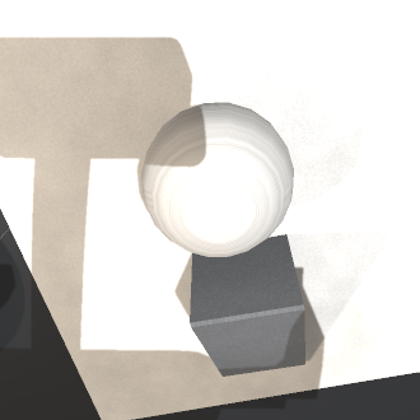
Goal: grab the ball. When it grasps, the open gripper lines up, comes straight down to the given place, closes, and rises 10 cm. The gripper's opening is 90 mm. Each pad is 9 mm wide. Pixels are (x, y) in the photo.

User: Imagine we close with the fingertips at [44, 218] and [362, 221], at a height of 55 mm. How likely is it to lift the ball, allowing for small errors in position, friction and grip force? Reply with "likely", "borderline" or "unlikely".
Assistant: unlikely
